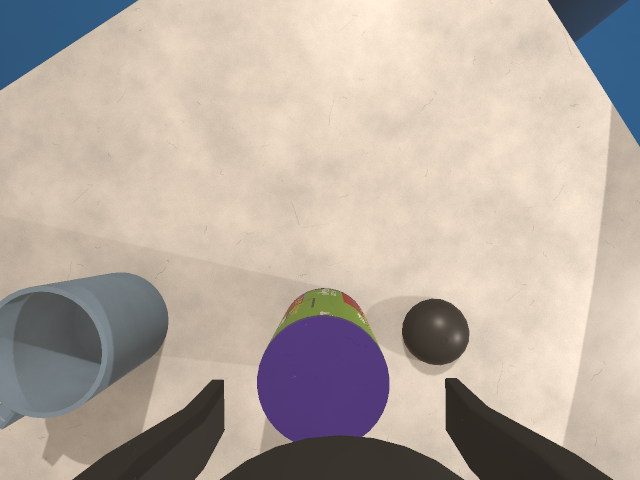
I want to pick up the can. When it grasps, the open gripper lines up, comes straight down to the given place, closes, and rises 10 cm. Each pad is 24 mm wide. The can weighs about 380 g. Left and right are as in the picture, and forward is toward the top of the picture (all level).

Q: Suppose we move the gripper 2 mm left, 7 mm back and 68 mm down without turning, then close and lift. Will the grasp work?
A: Yes

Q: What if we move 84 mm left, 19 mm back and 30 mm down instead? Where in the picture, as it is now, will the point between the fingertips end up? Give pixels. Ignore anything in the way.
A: [177, 411]

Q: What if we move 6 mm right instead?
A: [346, 405]

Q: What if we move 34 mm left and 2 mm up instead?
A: [258, 406]

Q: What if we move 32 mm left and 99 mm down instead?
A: [287, 340]
